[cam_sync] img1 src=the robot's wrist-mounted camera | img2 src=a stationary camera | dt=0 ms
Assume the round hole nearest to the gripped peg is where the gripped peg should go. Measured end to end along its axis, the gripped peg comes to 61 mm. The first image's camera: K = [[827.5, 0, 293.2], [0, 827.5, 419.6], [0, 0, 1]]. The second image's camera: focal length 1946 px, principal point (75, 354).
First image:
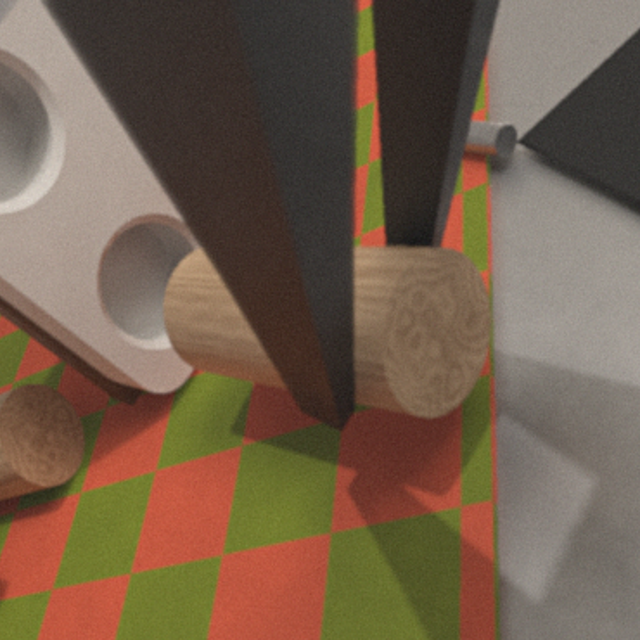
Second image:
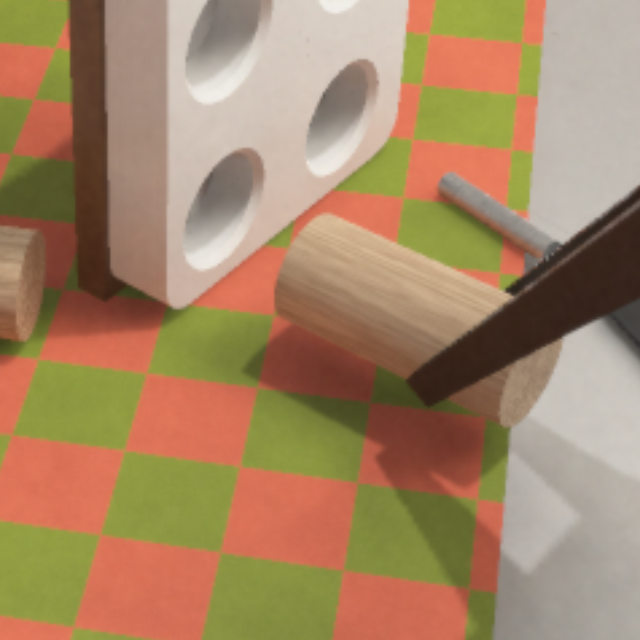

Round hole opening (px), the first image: (157, 282)
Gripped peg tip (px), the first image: (217, 309)
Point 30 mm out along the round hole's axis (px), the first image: (232, 291)
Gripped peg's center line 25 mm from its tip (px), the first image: (294, 318)
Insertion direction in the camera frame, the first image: [-0.66, -0.18, 0.73]
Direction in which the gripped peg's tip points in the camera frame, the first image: [-0.66, -0.16, 0.73]
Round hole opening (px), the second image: (224, 209)
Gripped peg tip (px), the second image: (307, 266)
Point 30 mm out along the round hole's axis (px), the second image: (323, 258)
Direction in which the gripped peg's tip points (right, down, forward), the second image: [-0.76, -0.41, 0.50]
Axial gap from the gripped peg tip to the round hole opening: 28.9 mm
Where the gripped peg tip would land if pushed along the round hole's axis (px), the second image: (211, 219)
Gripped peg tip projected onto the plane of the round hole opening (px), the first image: (146, 299)
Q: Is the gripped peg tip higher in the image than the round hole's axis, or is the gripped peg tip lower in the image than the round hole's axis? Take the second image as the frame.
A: Lower
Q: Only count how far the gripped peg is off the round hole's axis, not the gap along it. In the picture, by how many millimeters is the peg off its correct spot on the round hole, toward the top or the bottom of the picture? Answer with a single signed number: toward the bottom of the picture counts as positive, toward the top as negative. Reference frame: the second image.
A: +3.6 mm
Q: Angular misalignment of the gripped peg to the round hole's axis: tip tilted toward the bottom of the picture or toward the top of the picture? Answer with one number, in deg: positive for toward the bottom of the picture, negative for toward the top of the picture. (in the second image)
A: 1
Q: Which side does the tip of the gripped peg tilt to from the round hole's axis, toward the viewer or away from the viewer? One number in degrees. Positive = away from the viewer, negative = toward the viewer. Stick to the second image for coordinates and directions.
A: 0
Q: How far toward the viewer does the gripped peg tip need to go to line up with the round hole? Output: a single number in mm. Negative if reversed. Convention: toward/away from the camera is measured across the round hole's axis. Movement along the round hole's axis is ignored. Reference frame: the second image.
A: -3.6
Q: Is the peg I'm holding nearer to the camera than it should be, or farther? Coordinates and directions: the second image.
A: It's nearer than it should be.
